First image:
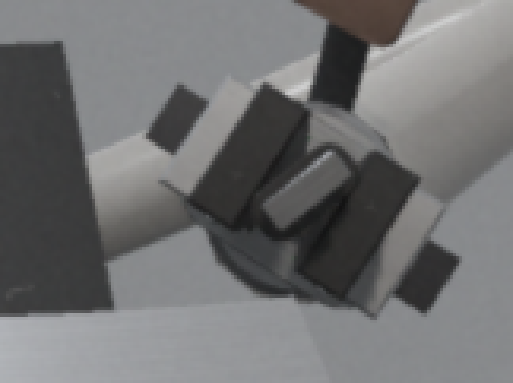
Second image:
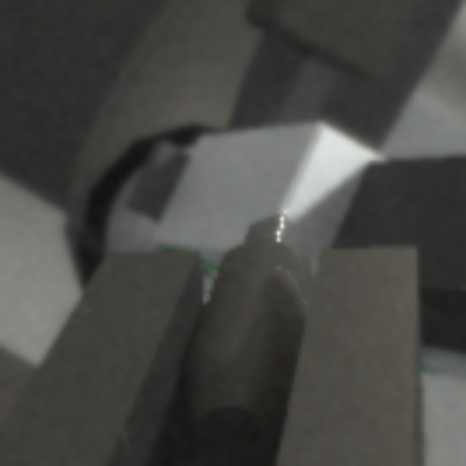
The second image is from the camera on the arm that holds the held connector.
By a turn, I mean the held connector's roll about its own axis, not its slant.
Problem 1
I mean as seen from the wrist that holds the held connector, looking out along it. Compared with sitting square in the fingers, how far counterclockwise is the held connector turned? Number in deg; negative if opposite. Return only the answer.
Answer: +19
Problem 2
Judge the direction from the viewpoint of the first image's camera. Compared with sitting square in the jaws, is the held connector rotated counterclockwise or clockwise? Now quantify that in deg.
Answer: Clockwise, 19°
